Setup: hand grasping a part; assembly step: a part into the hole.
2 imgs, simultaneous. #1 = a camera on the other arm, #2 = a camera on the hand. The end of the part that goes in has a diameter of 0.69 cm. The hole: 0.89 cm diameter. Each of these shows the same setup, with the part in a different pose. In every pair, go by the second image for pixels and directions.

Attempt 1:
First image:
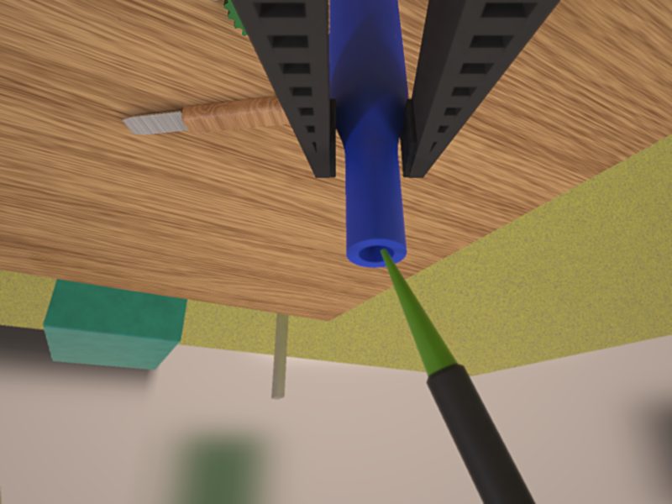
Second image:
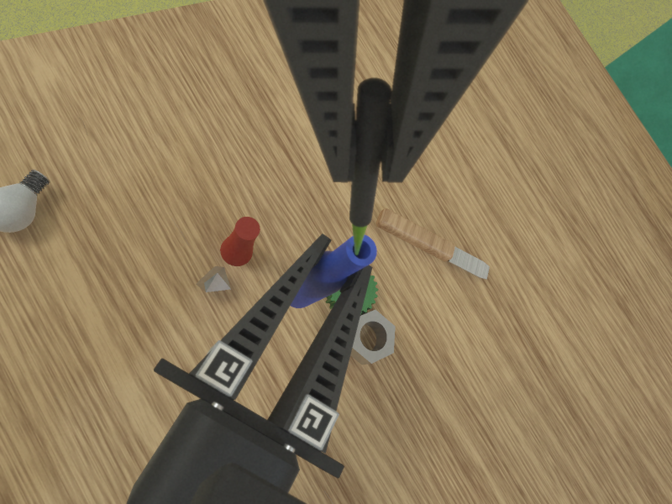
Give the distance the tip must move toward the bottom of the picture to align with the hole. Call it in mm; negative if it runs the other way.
-2
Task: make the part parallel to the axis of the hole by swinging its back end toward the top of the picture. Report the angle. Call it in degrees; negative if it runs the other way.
-11.8
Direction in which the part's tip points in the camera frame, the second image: [-0.01, 0.44, 0.90]
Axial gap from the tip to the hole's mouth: 1 mm

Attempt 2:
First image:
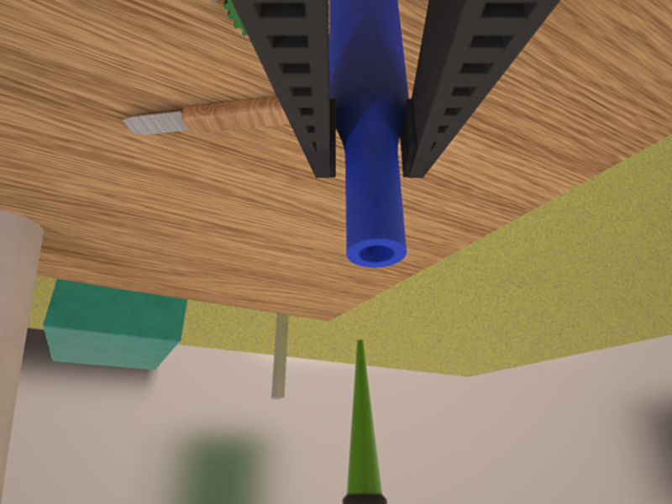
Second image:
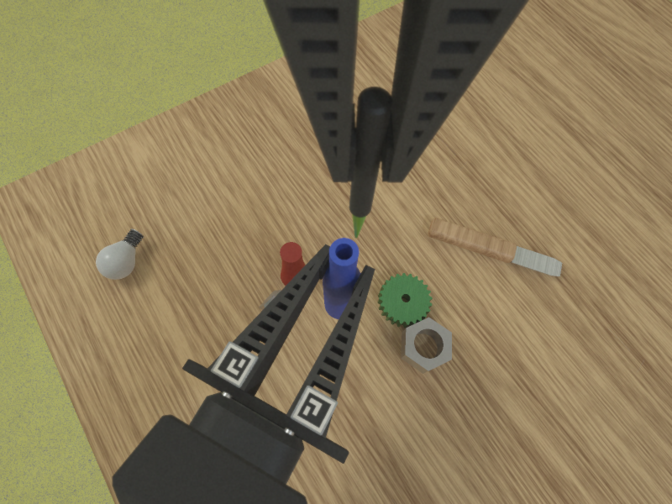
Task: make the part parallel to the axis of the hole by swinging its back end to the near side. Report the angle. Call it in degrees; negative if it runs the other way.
0.0
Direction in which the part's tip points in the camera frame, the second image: [-0.01, 0.33, 0.94]
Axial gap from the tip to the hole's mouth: 21 mm

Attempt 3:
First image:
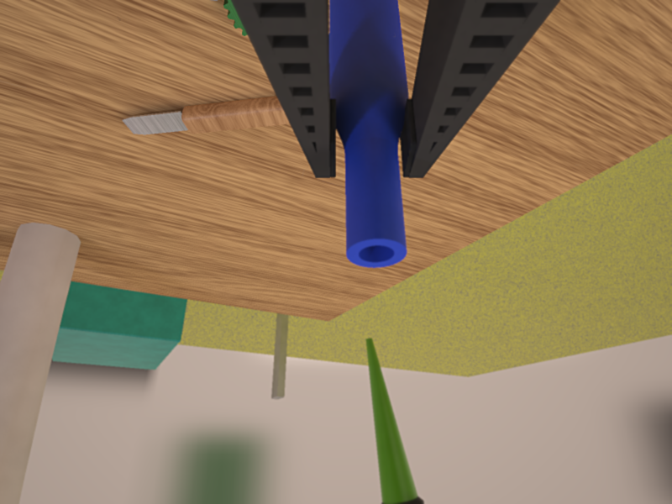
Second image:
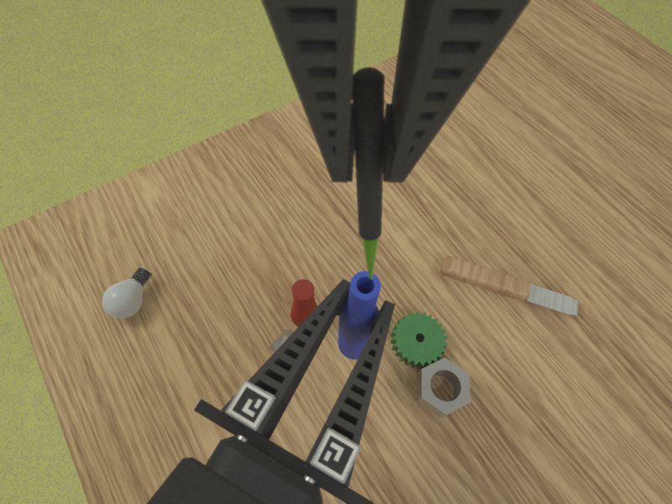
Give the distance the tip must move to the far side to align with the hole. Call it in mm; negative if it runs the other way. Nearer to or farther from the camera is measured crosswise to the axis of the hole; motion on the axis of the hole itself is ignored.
+5
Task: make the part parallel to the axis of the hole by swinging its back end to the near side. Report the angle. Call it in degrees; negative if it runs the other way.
+10.8
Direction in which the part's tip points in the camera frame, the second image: [0.07, 0.60, 0.80]
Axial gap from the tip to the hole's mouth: 23 mm

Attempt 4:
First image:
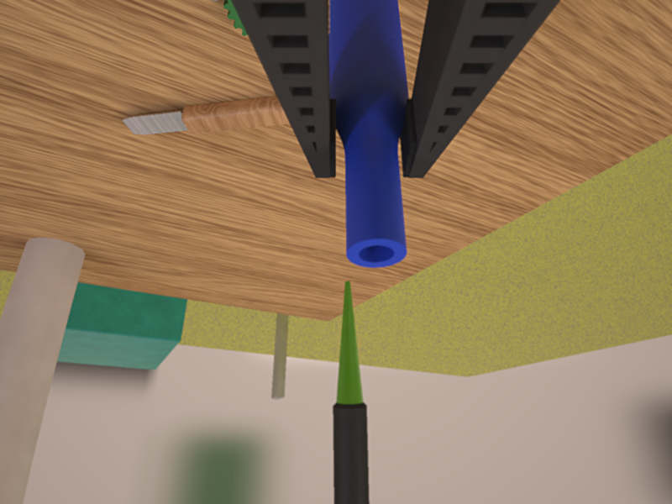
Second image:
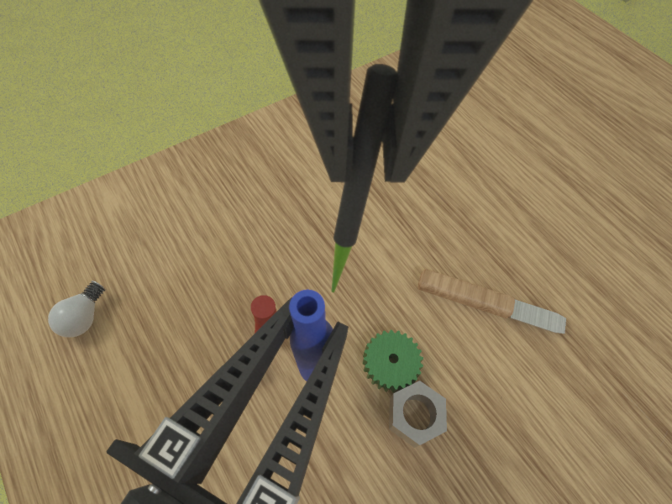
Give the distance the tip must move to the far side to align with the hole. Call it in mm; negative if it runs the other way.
-5
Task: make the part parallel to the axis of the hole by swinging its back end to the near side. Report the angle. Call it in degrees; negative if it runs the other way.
+16.2
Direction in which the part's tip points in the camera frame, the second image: [-0.15, 0.68, 0.72]
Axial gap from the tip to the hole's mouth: 3 mm
